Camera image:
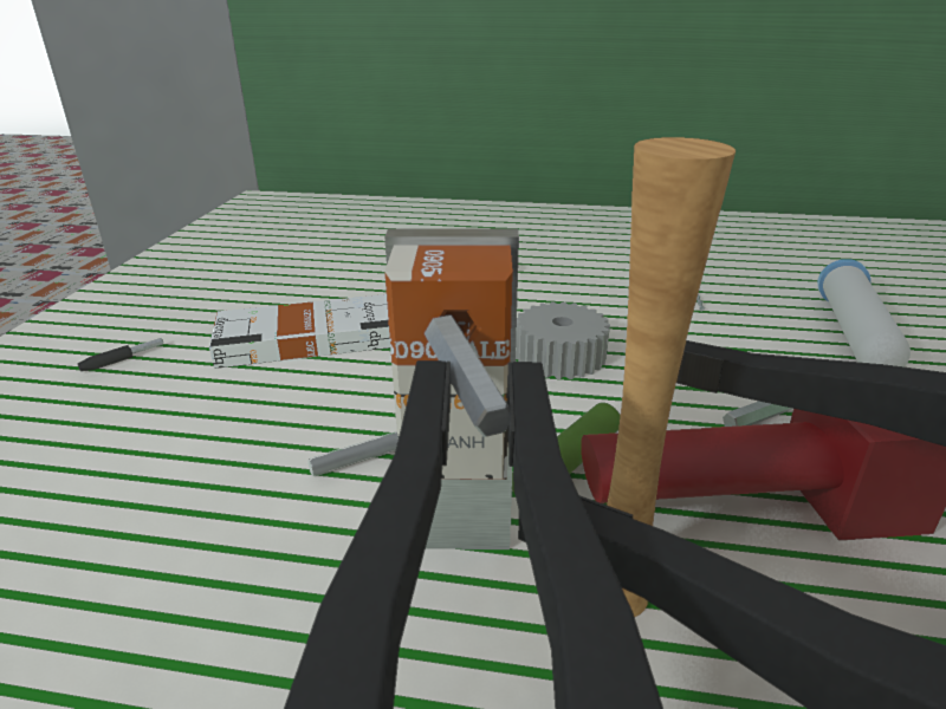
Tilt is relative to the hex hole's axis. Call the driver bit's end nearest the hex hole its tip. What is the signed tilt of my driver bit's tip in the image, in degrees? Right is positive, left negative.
-21.5°
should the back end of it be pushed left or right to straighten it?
left
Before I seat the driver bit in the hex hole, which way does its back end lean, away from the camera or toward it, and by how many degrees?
Away from the camera, by 3.8 degrees.
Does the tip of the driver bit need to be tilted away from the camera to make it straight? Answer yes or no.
yes
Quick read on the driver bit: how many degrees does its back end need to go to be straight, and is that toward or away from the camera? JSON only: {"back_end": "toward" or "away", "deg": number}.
{"back_end": "toward", "deg": 3.8}
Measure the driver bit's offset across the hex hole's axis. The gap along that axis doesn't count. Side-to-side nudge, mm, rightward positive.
4 mm
